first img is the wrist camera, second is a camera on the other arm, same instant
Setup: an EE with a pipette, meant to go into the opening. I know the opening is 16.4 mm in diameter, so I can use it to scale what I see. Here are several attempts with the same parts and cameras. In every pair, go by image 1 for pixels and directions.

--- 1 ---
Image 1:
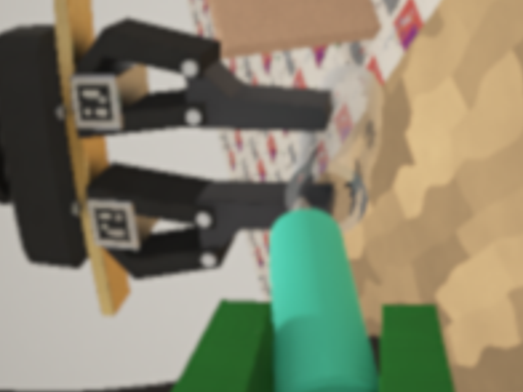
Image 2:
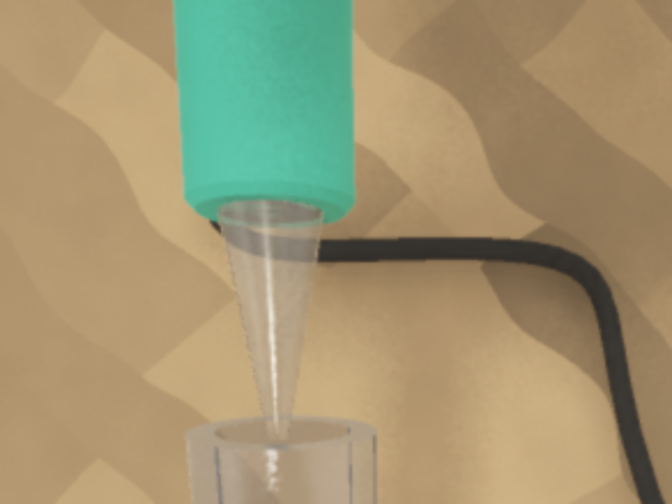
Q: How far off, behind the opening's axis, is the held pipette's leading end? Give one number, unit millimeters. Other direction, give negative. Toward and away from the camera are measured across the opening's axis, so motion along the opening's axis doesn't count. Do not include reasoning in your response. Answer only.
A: 2.2
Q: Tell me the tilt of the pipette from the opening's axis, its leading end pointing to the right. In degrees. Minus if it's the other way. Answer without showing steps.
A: -10.0
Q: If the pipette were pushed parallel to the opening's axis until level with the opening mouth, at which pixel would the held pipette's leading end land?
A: (300, 199)

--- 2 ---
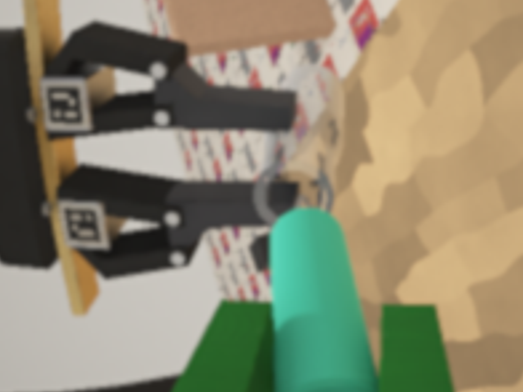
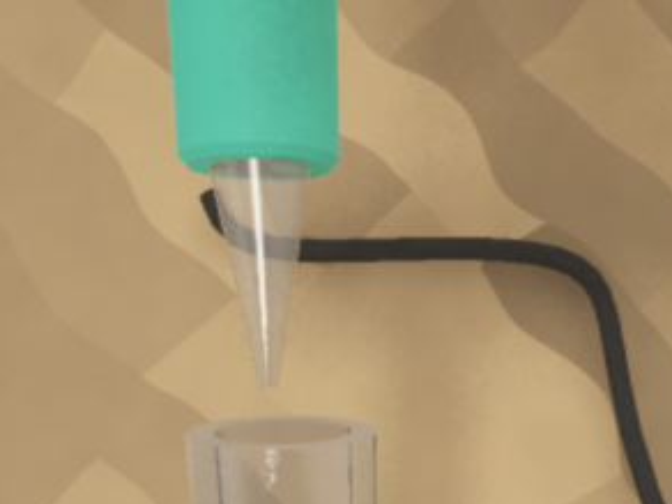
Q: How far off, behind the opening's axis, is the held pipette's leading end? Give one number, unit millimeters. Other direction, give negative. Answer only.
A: -2.3
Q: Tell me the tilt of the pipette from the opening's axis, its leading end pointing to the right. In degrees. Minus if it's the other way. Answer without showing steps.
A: -6.2
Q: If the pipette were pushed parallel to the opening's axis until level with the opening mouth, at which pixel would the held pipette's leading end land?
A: (303, 191)

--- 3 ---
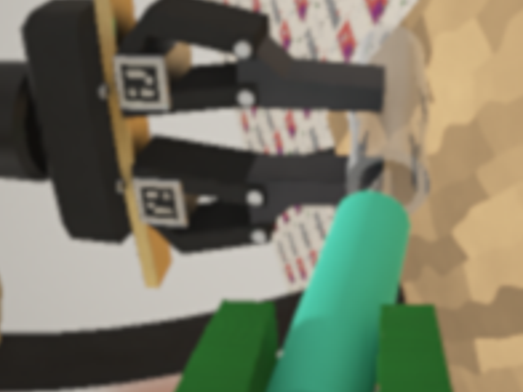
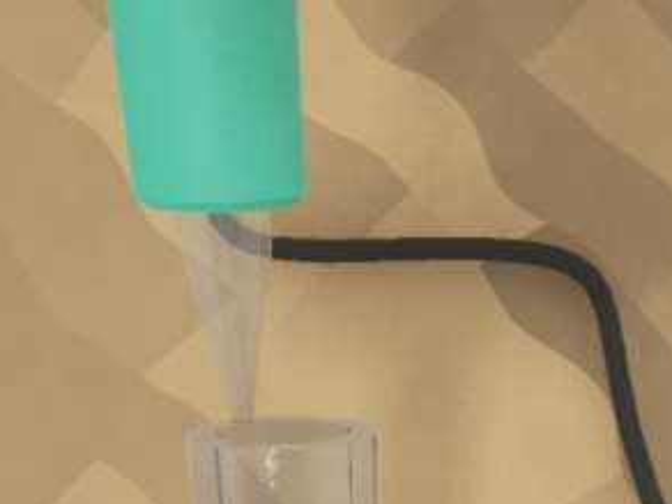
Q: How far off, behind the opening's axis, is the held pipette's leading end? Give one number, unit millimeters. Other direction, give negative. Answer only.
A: -4.7
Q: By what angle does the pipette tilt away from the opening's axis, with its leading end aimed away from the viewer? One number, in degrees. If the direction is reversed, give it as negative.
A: 0.1
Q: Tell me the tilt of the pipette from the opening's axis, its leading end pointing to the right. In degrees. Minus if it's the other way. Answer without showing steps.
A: 7.8
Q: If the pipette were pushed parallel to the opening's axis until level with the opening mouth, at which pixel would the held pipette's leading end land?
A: (387, 171)

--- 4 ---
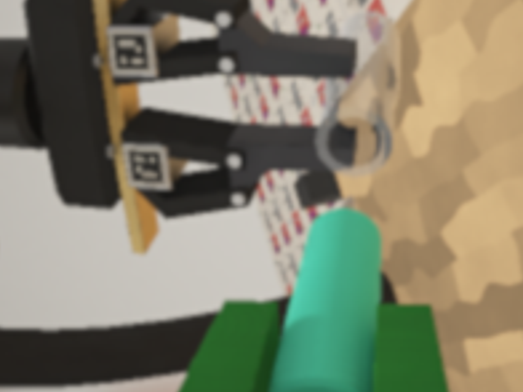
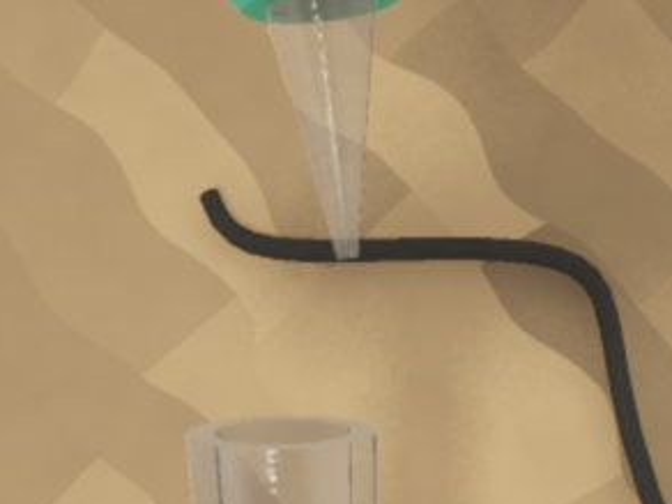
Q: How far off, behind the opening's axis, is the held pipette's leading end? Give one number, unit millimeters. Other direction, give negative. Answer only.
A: 8.2
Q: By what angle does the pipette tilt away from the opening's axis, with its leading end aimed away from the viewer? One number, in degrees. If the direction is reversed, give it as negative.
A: 5.3
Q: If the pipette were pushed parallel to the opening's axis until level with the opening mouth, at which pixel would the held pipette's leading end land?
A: (354, 167)

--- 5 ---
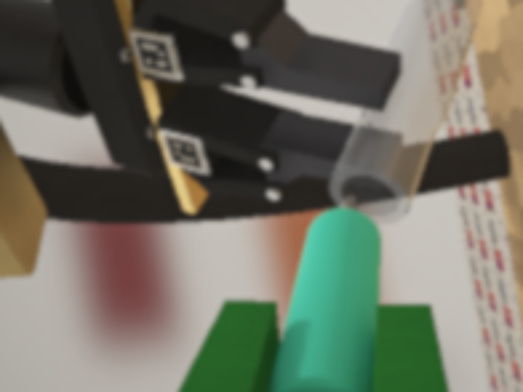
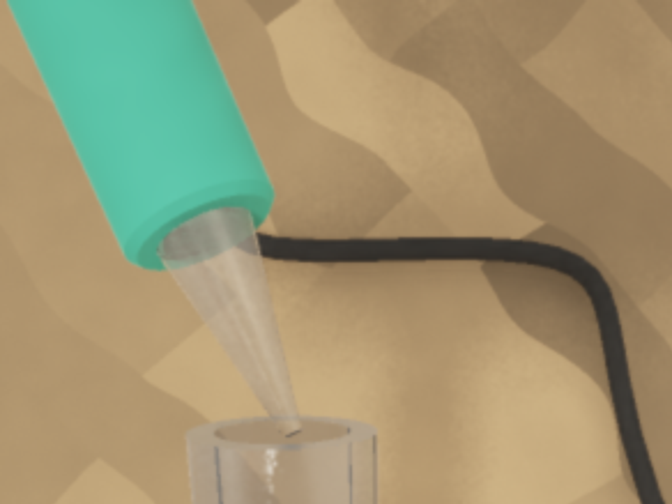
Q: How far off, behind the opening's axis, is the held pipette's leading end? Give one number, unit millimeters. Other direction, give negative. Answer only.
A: 3.4
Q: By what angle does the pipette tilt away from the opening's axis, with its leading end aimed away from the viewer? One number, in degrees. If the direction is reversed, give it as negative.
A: 27.7
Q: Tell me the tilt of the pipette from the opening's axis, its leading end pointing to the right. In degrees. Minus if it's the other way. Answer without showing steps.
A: -6.6
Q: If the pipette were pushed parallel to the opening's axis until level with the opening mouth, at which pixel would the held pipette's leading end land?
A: (351, 197)

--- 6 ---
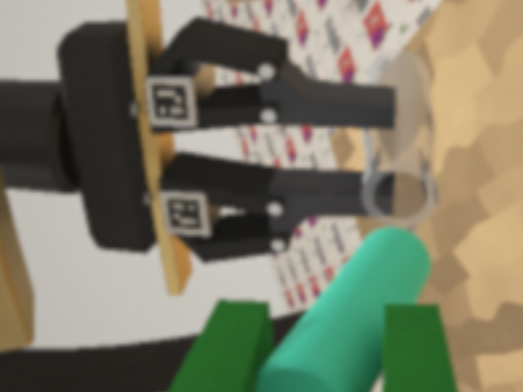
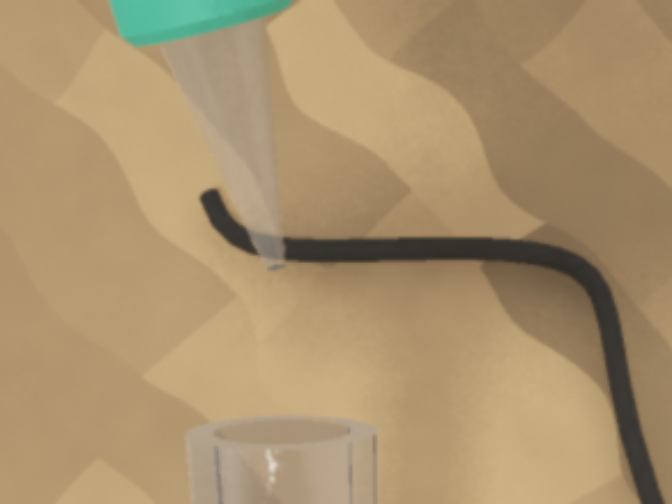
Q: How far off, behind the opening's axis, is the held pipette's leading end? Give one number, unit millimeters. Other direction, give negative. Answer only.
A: -0.1
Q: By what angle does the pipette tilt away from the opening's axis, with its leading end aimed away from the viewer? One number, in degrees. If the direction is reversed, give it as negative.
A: 12.2
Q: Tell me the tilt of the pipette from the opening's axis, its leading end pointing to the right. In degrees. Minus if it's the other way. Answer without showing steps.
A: 13.4
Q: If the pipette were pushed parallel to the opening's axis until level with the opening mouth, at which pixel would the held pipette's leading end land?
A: (413, 195)
